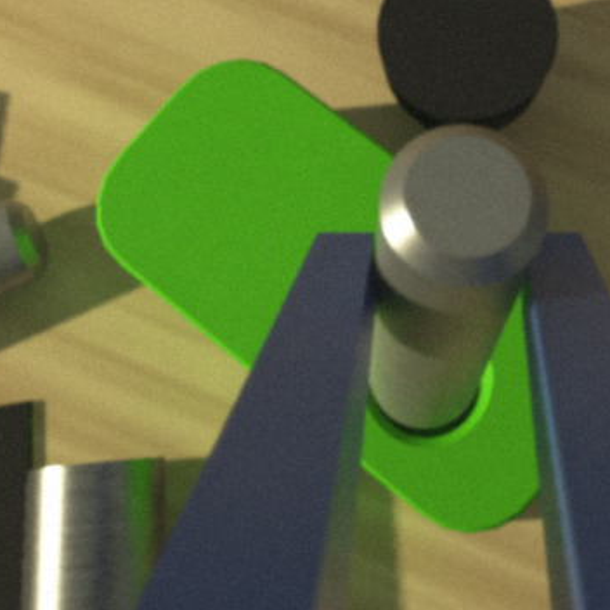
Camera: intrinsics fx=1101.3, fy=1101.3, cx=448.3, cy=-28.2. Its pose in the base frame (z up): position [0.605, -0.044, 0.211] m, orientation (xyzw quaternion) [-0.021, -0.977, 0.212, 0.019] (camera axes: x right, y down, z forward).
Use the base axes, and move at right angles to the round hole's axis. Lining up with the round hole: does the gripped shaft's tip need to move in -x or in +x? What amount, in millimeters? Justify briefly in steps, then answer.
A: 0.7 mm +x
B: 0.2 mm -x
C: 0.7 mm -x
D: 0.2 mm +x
Move right ≈ 0.7 mm, along [-1.00, 0.05, 0.00]
Move down in the image ≈ -0.5 mm, along [0.05, 1.00, 0.00]
x: 0.7 × -1.0 + -0.5 × 0.05 = -0.7 mm
Answer: C
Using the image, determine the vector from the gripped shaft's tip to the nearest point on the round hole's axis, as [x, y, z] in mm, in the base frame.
[-0.7, -0.4, 0.0]
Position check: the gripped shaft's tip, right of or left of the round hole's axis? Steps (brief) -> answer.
Bottom at (423, 372), round hole at (427, 376)
Gap along the axis ≈ 12.7 mm
Pushed straight in, it lands at (422, 379)
Its miss has a component of 4.4 px left
Scale that way ≈ 6.57 px/mm
Offset = 4.4 / 6.57 = 0.7 mm
Answer: left
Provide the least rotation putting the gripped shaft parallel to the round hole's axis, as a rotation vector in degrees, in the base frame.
[-8, 3, 0]
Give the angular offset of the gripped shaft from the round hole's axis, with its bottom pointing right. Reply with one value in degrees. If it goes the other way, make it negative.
-3
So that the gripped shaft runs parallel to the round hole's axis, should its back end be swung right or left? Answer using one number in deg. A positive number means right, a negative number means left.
-3
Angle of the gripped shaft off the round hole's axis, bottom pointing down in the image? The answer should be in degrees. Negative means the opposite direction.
8
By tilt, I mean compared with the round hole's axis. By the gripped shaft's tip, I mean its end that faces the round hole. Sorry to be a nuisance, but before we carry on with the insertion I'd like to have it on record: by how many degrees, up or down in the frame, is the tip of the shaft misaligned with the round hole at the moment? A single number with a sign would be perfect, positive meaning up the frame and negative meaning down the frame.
-8°
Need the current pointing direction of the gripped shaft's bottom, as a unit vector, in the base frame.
[0.06, 0.14, -0.99]
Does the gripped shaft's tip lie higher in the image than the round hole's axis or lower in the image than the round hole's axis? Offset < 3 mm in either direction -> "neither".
neither
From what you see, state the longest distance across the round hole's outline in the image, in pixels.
121 px
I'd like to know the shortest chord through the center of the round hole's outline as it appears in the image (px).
113 px
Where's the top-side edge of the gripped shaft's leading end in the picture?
(423, 330)
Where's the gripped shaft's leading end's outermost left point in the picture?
(382, 371)
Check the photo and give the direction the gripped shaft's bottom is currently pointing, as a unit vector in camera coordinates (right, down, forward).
[-0.08, 0.54, 0.84]
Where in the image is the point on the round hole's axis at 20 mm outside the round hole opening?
(428, 364)
